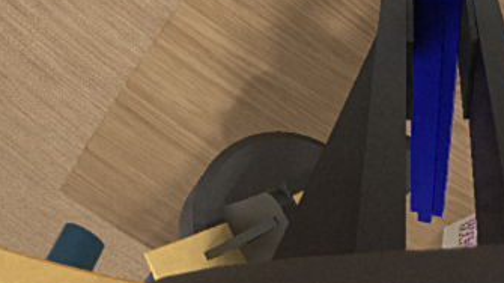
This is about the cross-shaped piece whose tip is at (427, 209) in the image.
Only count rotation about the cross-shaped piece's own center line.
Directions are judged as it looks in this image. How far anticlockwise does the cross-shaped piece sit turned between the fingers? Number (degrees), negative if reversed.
-13
